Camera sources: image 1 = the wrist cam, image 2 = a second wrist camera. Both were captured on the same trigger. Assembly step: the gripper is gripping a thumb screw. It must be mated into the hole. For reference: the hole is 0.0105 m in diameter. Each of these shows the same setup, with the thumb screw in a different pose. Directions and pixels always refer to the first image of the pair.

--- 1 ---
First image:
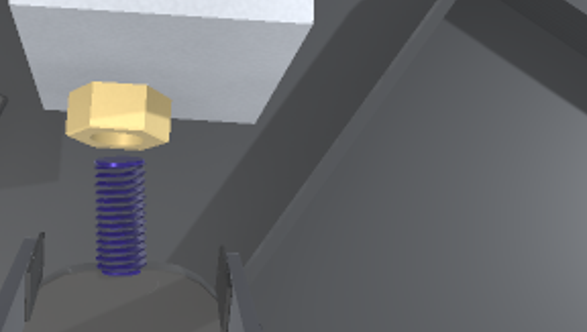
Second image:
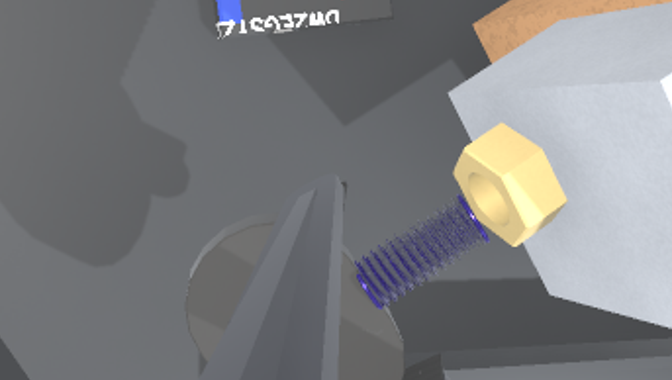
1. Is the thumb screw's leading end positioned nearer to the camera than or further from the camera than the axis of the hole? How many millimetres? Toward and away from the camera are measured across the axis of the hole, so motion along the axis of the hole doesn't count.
nearer, 1.1 mm
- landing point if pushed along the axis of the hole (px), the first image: [121, 138]

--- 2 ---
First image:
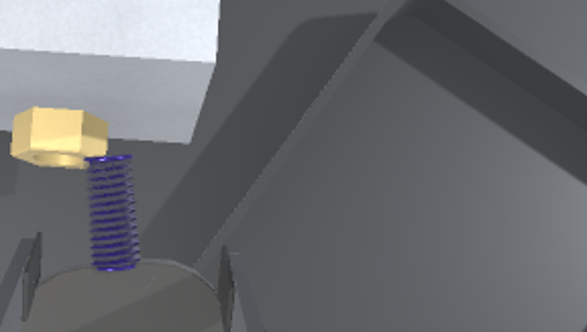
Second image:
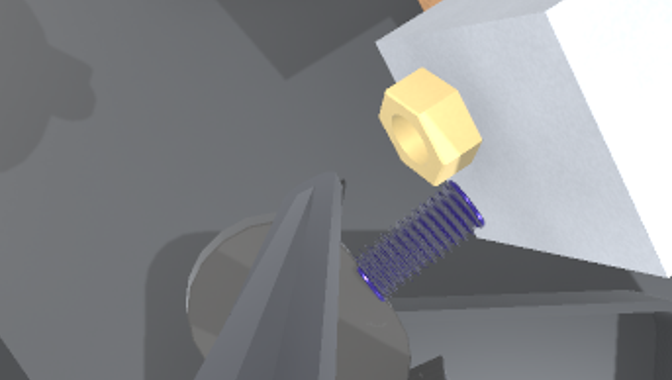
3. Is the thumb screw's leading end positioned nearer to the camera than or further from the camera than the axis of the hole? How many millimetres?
nearer, 14.6 mm
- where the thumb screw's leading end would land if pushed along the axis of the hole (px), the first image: [109, 148]
